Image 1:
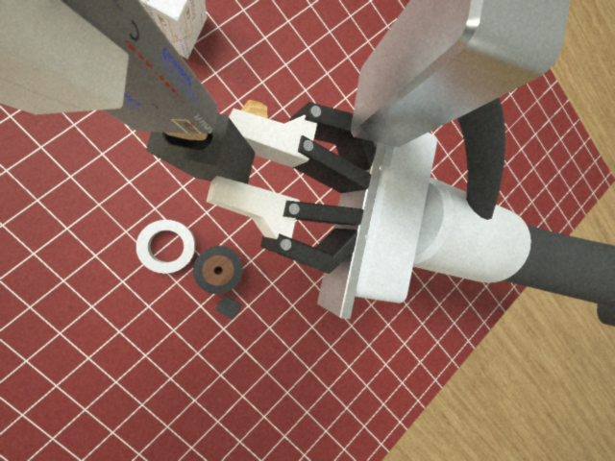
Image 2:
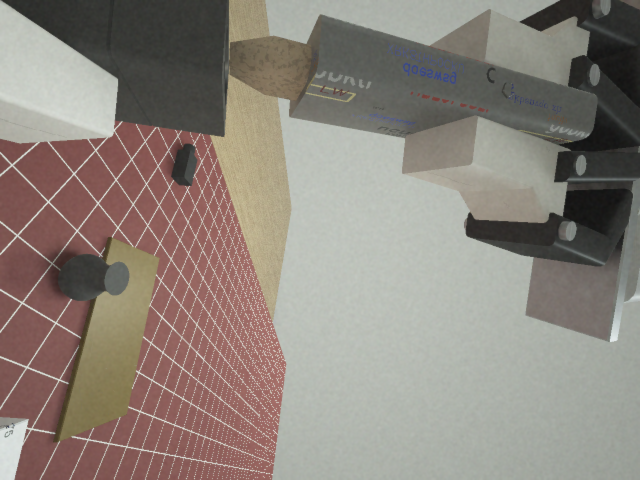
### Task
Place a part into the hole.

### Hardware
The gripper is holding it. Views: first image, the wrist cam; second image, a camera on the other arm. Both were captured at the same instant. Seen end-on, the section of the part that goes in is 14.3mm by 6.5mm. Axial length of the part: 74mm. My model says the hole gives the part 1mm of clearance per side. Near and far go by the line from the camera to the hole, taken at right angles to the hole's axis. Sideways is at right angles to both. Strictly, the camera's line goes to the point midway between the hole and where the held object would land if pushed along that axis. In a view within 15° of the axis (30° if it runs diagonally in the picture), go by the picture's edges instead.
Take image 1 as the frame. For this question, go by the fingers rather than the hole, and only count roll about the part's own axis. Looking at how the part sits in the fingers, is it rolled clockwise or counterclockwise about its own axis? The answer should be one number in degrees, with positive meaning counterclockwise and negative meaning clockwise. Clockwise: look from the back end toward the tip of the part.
0
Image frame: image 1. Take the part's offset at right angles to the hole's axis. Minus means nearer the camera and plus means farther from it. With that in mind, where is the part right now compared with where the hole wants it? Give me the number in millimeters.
-3.0 mm
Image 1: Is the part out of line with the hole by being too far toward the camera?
Yes
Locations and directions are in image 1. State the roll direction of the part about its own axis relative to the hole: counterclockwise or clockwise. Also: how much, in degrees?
8° counterclockwise
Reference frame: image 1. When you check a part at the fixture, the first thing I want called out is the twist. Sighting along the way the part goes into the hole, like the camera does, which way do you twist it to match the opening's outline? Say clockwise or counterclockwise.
clockwise
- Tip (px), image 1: (196, 134)
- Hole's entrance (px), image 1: (187, 133)
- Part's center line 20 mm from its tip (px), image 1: (159, 102)
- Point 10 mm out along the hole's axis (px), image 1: (170, 119)
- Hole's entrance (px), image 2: (226, 69)
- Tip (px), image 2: (229, 59)
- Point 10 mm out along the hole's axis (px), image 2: (279, 81)
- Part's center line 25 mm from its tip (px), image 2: (358, 88)
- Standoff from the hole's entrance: 0.6 mm
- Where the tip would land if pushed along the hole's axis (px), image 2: (226, 58)
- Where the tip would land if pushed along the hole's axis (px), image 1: (196, 135)
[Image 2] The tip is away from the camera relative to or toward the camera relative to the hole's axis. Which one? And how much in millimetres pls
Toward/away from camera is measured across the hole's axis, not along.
2.8 mm toward
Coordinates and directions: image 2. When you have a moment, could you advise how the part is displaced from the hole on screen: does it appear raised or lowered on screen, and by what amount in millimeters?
Raised, 1.8 mm
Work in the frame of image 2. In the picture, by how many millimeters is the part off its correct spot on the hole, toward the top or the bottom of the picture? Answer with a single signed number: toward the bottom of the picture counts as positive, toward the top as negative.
-1.8 mm
